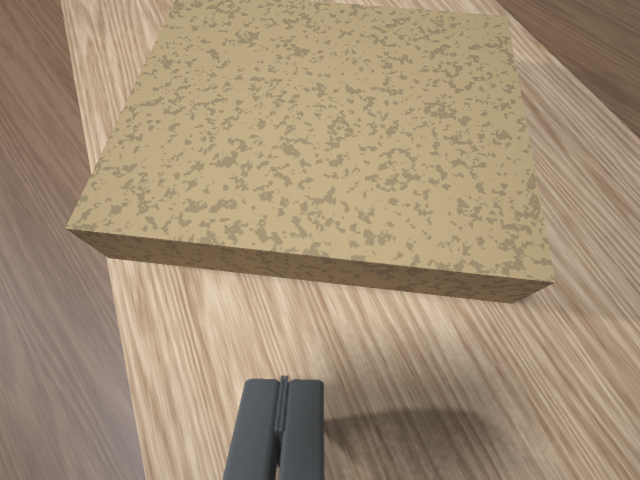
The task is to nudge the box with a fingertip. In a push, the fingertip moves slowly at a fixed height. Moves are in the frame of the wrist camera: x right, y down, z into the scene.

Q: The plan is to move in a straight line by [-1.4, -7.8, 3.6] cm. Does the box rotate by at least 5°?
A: Yes.

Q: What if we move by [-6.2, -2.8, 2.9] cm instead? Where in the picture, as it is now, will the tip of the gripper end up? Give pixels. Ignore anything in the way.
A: [137, 291]

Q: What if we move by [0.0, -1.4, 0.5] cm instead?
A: [287, 343]

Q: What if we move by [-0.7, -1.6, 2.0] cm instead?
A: [272, 328]

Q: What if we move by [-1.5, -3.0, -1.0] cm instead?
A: [228, 303]
